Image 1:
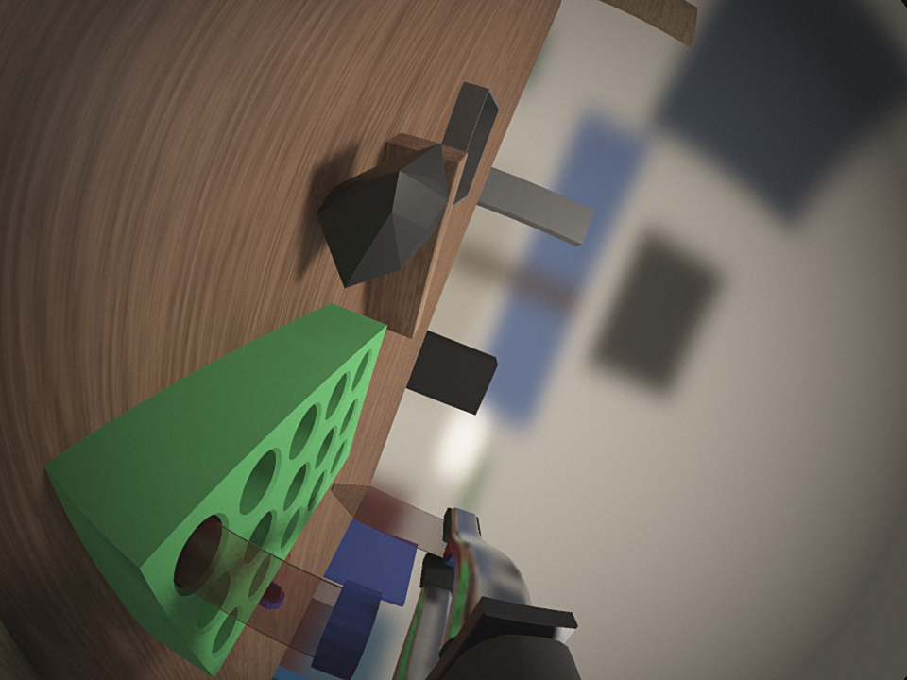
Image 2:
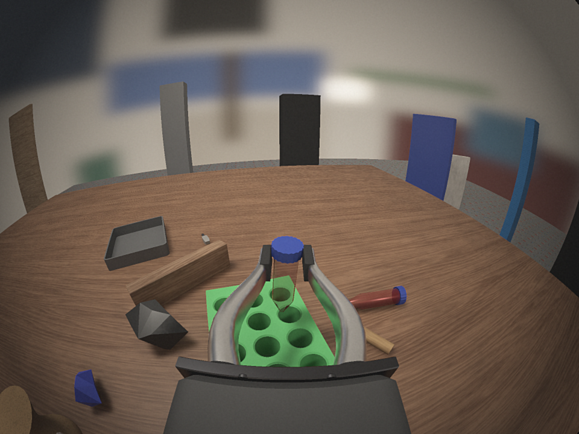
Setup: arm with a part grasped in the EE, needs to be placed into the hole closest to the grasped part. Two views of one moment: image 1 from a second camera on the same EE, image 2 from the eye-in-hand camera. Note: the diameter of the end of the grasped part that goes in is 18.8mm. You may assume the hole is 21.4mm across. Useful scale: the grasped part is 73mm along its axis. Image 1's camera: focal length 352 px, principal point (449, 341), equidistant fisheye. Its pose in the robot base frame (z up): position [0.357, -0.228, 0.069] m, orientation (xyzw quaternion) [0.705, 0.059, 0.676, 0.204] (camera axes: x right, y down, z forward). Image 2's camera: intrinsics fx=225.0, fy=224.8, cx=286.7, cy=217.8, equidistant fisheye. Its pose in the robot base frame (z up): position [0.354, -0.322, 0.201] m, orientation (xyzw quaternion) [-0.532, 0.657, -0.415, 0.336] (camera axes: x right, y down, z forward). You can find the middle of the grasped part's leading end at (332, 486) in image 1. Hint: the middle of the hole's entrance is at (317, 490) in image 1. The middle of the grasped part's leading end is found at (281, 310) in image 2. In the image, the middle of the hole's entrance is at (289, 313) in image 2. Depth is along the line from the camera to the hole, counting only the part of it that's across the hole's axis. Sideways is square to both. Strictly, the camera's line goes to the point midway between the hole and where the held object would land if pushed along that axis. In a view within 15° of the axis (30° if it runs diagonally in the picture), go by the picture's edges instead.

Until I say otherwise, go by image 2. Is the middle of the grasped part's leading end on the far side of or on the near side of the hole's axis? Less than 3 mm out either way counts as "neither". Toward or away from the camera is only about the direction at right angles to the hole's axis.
neither
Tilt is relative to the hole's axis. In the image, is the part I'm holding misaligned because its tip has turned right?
No
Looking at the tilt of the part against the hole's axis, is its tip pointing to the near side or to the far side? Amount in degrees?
Far side, 1.2°
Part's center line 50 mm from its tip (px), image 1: (425, 531)
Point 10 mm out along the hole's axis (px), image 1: (335, 498)
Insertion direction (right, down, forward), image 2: [0.00, 0.90, 0.43]
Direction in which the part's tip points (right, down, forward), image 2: [-0.07, 0.89, 0.45]
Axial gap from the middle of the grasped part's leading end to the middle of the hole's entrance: 7.1 mm
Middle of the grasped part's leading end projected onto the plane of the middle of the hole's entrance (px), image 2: (281, 315)
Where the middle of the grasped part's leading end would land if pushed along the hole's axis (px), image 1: (319, 480)
